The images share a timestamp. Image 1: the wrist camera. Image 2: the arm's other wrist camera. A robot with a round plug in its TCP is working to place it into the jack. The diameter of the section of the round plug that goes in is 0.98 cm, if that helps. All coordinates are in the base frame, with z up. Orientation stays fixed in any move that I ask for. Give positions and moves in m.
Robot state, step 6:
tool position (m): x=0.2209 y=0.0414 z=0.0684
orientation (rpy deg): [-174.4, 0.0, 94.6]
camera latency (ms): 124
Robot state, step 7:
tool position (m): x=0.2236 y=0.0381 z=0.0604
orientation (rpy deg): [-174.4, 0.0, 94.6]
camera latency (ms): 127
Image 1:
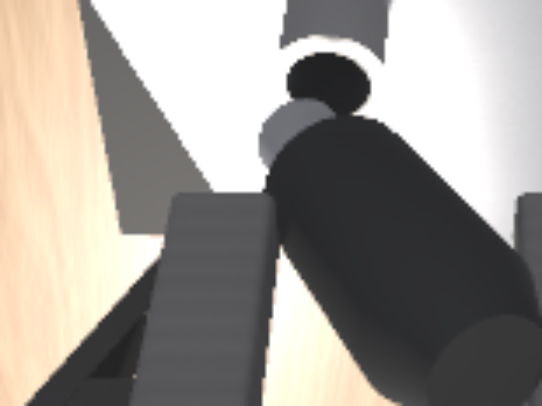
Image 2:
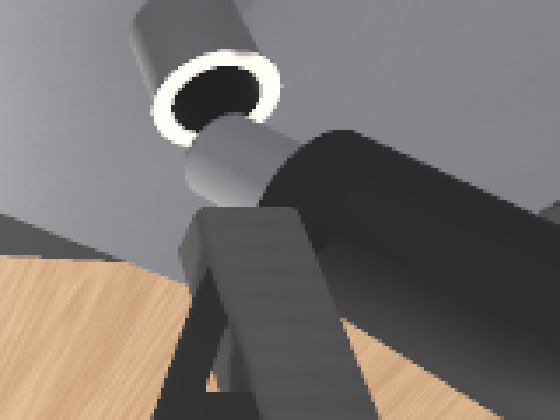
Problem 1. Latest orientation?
[-174.4, 0.0, 94.6]
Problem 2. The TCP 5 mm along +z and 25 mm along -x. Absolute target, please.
x=0.1986 y=0.0381 z=0.0654
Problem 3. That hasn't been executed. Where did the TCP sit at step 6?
x=0.2209 y=0.0414 z=0.0684
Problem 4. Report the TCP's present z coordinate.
0.0604 m
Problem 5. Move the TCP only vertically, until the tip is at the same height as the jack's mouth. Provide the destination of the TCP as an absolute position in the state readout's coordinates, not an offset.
x=0.2236 y=0.0381 z=0.0517
